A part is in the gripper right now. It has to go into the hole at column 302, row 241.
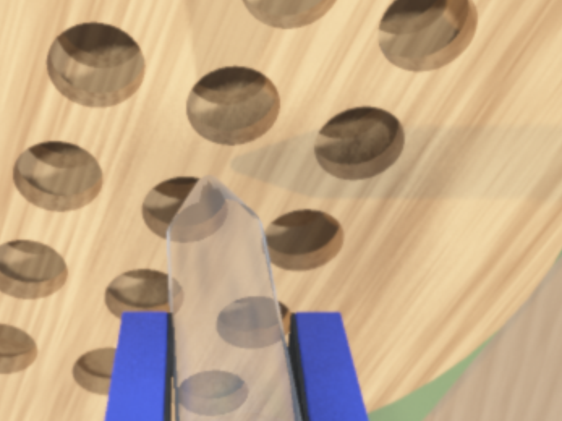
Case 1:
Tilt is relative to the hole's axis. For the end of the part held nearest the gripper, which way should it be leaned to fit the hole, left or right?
left

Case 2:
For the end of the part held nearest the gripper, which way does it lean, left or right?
right

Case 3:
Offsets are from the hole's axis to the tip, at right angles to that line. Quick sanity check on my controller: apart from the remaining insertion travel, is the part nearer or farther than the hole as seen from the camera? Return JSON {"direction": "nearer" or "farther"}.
{"direction": "nearer"}

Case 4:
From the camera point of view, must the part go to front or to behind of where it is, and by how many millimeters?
To behind, 27.1 mm

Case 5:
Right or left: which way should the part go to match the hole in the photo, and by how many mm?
Right, 19.1 mm

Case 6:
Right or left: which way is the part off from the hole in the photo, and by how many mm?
Left, 19.1 mm
